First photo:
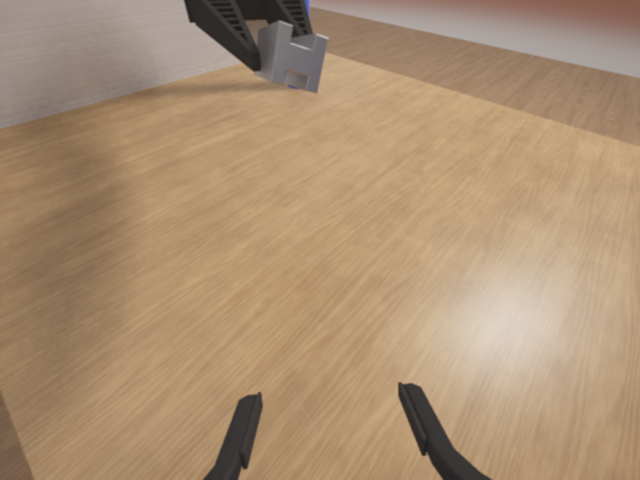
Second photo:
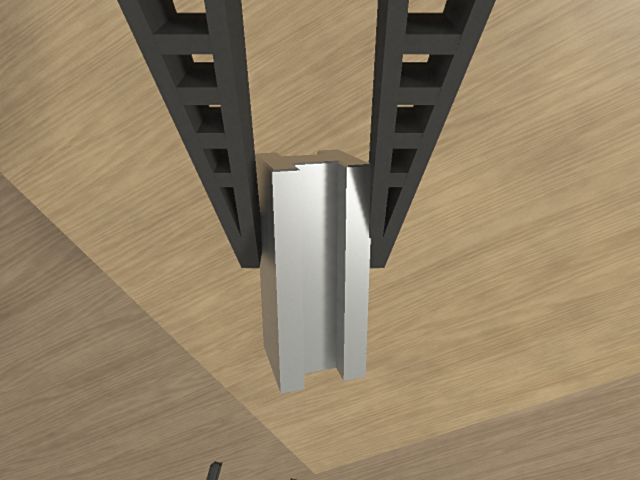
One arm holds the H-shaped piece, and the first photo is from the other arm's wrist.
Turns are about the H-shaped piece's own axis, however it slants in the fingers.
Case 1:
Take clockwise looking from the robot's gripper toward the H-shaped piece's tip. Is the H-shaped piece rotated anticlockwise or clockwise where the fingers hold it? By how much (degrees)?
Anticlockwise, 17.6°
